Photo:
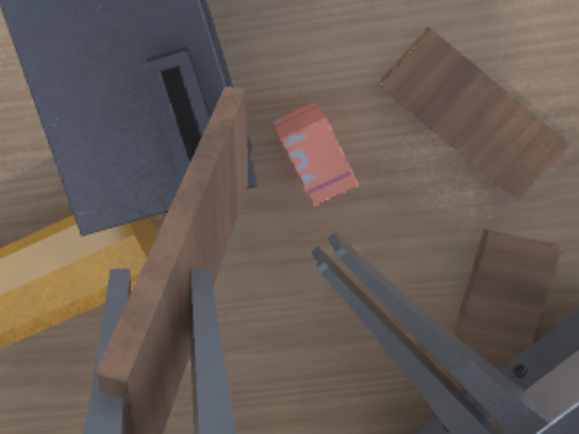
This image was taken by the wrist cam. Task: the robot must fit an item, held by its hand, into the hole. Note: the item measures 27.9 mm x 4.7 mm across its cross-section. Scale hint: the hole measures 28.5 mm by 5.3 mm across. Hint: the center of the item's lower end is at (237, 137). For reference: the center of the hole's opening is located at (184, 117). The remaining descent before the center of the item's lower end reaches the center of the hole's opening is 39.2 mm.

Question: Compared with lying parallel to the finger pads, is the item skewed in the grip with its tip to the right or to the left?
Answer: right
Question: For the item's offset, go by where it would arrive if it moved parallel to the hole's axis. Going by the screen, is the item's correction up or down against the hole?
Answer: The correction is down on the screen.
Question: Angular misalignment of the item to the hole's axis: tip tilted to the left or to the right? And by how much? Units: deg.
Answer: 16.8° right
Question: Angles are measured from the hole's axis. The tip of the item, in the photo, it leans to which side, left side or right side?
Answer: right
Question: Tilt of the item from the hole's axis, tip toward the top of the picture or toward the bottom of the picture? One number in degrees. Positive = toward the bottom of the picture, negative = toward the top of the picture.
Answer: -24.9
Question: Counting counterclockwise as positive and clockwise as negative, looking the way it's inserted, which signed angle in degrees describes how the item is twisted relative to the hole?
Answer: -17.8°
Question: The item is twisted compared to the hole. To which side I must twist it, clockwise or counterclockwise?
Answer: Counterclockwise
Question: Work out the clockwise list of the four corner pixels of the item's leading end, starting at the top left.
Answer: (225, 85), (246, 88), (248, 183), (229, 180)
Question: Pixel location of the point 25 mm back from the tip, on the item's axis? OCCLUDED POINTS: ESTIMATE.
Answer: (205, 217)
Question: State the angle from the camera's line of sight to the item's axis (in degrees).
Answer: 42.8
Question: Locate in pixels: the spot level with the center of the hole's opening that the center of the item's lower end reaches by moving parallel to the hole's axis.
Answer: (229, 99)
